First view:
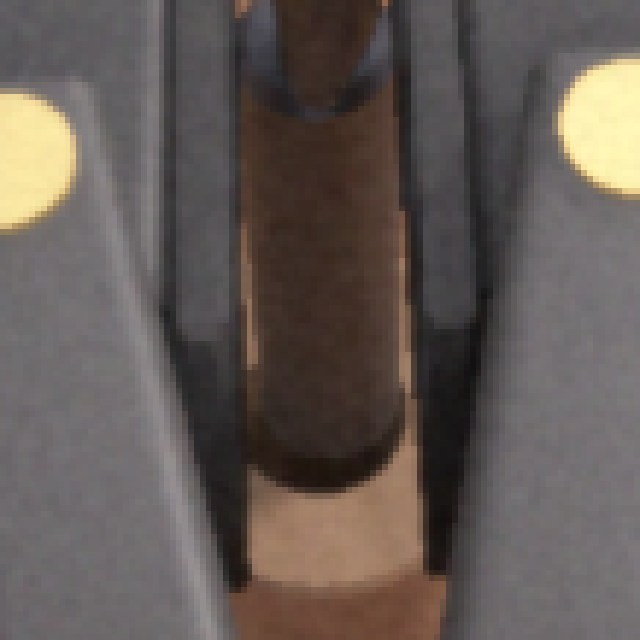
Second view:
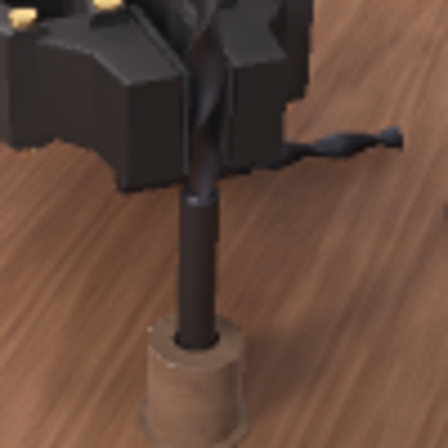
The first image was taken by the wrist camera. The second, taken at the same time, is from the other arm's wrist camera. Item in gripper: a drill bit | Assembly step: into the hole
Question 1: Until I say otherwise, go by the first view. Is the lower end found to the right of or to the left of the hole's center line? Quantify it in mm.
0.5 mm right
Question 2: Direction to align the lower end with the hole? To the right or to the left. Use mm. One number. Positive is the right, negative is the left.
-0.5
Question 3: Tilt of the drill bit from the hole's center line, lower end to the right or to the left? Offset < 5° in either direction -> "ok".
ok
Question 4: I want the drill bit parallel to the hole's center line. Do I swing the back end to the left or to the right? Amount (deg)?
0°
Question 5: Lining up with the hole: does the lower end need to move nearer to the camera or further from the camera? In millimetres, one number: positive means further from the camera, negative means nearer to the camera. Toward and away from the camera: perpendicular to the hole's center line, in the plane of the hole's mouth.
-0.6
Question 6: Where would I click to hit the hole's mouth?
[321, 411]
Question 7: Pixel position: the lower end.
[329, 397]
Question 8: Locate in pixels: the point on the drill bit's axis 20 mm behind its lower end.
[321, 198]
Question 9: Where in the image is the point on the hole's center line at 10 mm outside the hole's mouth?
[315, 318]
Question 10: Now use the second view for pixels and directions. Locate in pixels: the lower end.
[195, 339]
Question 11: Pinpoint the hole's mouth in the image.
[196, 338]
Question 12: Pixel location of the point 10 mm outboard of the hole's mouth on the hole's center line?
[198, 295]
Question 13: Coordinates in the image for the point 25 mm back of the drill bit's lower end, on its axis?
[198, 230]
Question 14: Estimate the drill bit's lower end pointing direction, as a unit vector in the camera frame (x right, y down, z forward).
[-0.03, 0.74, 0.67]
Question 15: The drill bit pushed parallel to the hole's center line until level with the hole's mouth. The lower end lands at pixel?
[195, 340]
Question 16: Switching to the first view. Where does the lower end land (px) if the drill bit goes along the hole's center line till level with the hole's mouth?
[329, 398]
